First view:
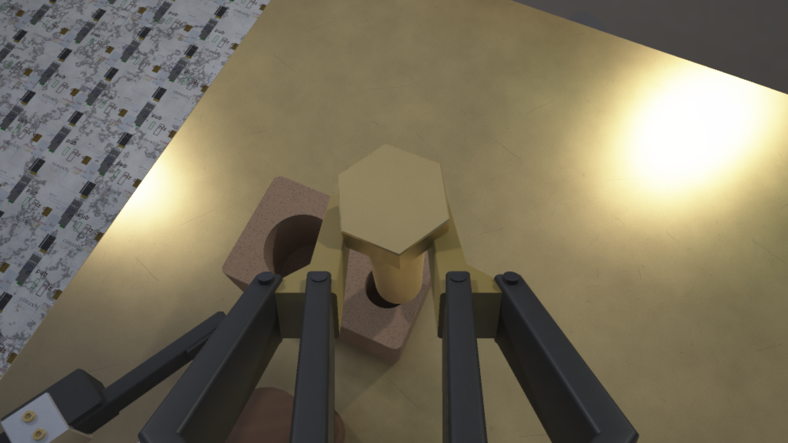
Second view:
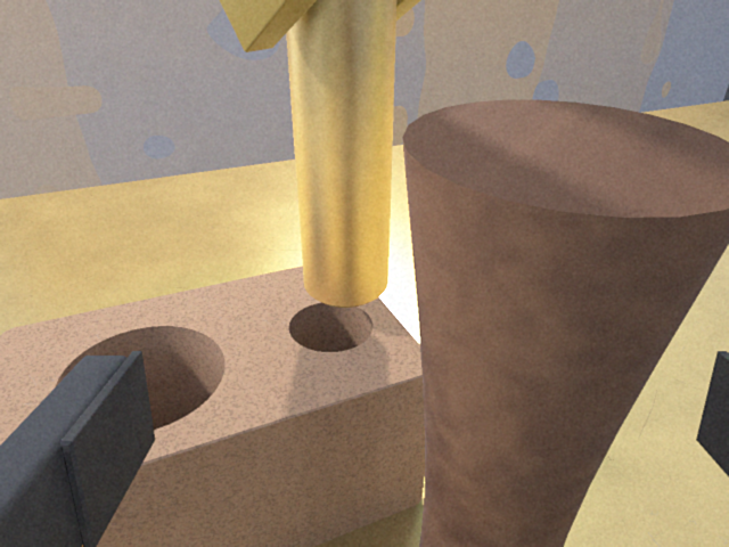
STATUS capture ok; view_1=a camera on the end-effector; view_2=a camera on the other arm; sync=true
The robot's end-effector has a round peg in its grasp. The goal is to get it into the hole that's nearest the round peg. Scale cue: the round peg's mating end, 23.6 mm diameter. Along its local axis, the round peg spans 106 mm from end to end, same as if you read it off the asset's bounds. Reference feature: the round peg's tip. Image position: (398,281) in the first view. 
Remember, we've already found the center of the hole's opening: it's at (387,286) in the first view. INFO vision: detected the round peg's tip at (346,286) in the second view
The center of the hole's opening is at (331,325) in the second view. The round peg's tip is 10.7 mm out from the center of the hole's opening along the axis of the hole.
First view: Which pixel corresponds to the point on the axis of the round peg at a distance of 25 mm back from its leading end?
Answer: (397,268)

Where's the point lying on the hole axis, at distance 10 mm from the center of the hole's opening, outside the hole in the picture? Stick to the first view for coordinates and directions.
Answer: (387,280)

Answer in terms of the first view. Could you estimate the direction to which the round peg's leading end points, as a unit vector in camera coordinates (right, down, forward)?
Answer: [0.04, 0.36, 0.93]

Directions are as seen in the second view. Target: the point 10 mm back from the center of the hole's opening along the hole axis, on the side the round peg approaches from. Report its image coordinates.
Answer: (330,296)

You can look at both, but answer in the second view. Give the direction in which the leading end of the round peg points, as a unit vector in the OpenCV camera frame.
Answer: [0.00, 0.83, 0.56]

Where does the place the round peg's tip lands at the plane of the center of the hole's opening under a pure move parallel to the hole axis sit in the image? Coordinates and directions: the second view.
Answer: (346,317)

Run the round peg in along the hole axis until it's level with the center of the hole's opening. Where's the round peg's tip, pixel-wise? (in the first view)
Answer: (398,287)

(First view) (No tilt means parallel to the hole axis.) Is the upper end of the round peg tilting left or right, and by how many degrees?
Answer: Left, 2 degrees

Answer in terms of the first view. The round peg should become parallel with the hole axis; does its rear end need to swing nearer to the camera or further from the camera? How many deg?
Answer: further, 1°

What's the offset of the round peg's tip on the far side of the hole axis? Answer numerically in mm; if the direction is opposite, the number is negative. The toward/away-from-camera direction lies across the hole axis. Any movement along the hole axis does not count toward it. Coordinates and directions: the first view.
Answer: -0.5

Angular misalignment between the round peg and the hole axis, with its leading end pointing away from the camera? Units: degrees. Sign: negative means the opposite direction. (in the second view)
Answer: 2

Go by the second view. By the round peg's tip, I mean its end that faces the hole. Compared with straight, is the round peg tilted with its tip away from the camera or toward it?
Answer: It's tilted with its tip away from the camera.

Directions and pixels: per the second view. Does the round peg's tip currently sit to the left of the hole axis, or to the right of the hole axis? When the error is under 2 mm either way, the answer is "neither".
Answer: right
